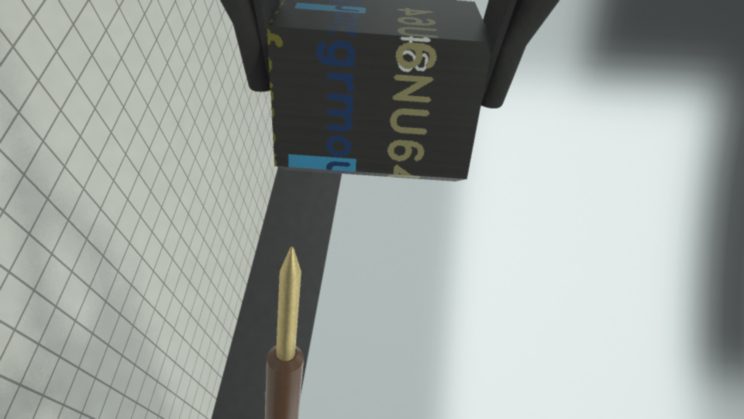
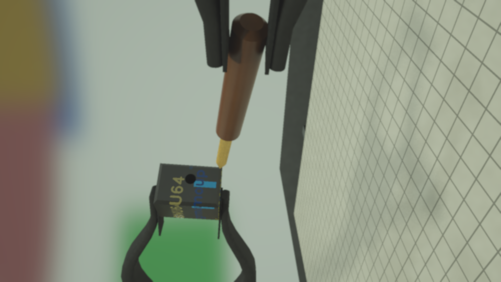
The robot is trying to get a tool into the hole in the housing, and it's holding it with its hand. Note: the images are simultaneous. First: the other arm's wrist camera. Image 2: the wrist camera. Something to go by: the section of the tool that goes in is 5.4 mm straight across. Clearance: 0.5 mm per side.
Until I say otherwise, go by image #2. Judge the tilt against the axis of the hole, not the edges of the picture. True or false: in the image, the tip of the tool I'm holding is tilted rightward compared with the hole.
False
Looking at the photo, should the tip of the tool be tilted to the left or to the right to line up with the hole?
To the right.
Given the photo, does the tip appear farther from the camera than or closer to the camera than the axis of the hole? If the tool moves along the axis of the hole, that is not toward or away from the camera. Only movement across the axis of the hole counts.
Closer
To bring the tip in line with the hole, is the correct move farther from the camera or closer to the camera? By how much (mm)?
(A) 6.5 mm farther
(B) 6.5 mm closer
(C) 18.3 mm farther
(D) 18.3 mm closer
A
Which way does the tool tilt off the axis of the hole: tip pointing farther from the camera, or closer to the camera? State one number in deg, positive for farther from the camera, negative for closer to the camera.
1
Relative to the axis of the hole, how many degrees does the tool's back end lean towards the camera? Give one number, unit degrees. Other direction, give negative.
1
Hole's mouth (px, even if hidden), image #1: (369, 141)
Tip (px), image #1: (291, 247)
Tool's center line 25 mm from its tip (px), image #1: (287, 317)
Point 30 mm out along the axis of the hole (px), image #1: (363, 246)
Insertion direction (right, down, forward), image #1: [0.06, -0.81, -0.58]
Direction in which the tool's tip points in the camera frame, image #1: [0.14, -0.80, -0.58]
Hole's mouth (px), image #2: (190, 178)
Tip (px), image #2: (220, 167)
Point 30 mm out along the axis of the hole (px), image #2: (187, 158)
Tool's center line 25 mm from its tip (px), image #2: (224, 147)
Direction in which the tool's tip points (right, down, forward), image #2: [-0.16, 0.44, 0.88]
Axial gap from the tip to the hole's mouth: 28.9 mm
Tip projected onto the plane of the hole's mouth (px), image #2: (219, 186)
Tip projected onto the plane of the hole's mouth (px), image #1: (288, 144)
